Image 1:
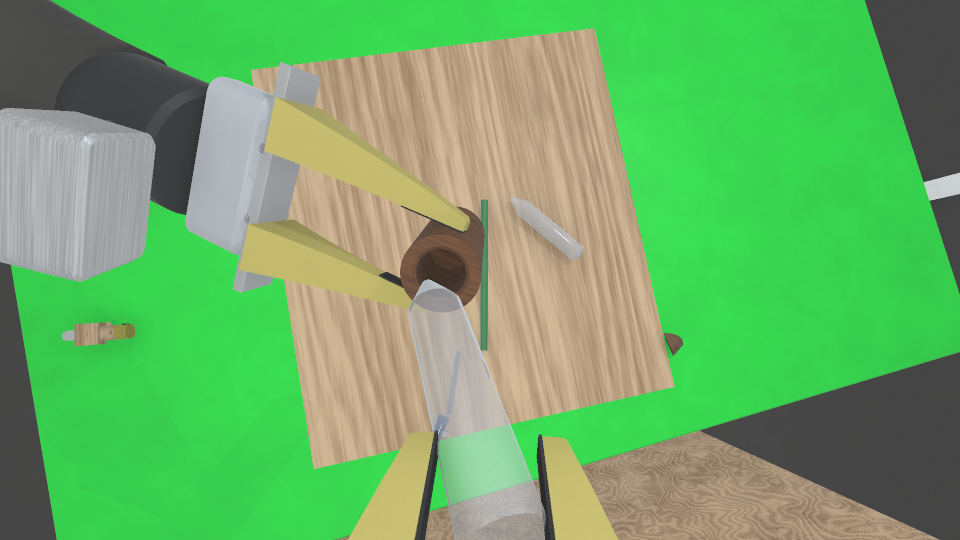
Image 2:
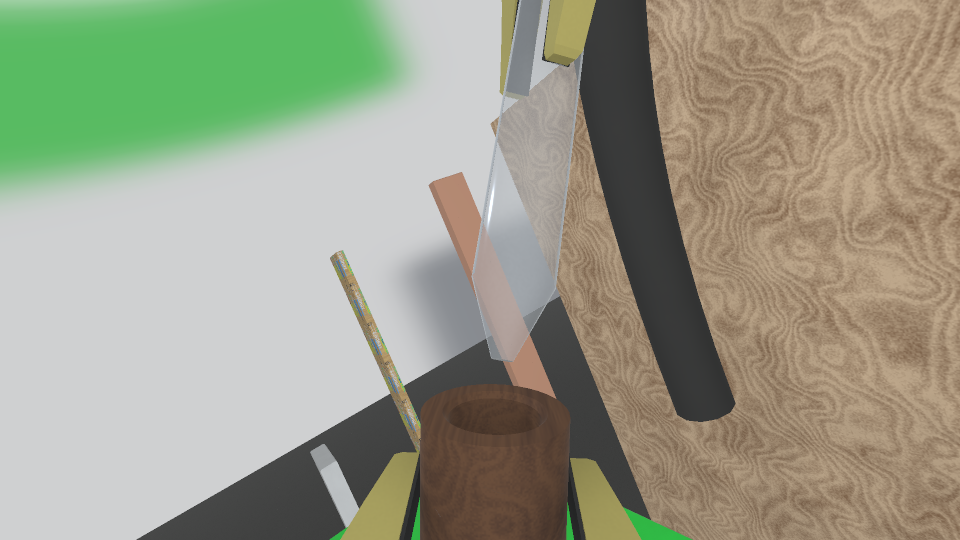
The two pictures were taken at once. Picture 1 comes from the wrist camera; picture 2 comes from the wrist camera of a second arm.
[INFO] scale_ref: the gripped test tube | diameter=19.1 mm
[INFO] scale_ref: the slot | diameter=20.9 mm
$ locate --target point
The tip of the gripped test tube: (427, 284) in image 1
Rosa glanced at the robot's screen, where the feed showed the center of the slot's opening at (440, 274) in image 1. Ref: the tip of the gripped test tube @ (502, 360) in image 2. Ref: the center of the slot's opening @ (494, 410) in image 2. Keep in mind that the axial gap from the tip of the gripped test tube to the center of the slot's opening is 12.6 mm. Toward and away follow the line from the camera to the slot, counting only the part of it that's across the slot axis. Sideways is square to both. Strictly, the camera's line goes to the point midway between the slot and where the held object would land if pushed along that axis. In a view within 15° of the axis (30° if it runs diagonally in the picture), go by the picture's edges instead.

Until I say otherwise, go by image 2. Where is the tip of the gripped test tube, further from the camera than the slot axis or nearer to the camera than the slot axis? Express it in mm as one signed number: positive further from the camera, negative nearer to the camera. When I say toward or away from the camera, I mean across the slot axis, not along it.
-3
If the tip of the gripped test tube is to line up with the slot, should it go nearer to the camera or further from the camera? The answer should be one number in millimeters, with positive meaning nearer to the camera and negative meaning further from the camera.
-3
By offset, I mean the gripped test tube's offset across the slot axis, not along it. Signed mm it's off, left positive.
-1 mm
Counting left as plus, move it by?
1 mm
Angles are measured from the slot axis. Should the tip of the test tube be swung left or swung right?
It should be swung right.
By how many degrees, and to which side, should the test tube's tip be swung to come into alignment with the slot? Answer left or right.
7 degrees, right
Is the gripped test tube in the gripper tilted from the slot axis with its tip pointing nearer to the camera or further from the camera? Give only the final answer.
Nearer
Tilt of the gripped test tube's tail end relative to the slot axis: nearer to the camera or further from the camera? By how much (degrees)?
Further, 21 degrees
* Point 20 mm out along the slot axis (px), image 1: (434, 291)
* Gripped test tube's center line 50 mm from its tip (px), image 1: (456, 378)
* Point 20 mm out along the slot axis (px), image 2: (496, 322)
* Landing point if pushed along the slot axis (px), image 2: (501, 416)
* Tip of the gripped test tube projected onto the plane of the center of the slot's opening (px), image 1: (432, 274)
